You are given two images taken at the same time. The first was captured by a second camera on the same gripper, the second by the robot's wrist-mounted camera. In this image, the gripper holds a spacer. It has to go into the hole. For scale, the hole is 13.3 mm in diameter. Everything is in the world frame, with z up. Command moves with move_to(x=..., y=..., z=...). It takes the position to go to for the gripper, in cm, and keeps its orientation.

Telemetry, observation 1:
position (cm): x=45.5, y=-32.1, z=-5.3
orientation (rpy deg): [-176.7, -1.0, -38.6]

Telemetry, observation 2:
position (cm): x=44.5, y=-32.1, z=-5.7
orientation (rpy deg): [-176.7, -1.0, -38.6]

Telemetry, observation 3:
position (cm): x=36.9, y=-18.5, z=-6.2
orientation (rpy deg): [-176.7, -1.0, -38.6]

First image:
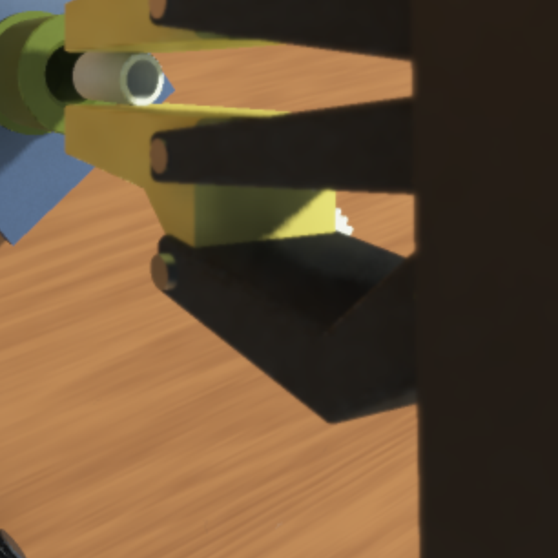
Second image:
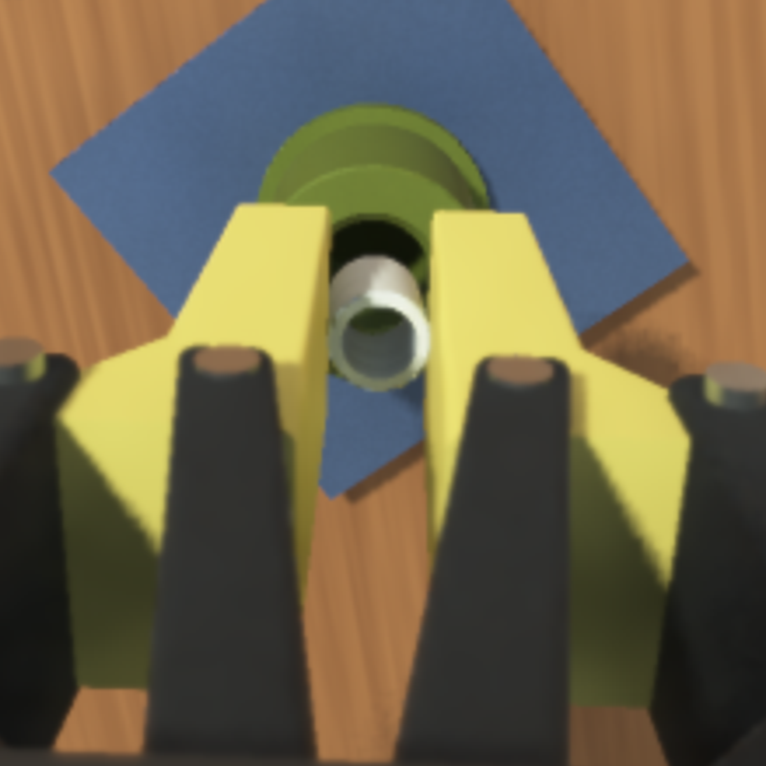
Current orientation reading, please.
[-176.7, -1.0, -38.6]
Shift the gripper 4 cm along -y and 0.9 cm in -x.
move_to(x=36.0, y=-22.5, z=-6.2)
